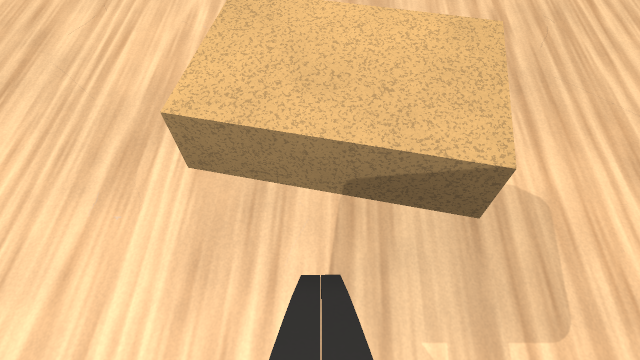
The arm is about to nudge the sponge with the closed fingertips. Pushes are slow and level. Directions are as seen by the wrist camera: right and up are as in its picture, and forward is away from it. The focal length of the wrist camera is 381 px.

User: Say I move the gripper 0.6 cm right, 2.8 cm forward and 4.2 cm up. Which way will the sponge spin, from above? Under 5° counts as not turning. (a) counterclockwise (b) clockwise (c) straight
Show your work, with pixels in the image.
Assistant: The push goes from (320, 283) to (341, 115).
In the image, it goes mostly up.
The center of mass is at (345, 94). Projected to the push's height, it's at (346, 77).
The push's line passes through the center of mass.
Pushing up, through the center of mass, slides it with almost no turn.
Answer: c

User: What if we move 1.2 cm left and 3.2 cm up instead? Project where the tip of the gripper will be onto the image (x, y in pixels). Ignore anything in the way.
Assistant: (267, 139)
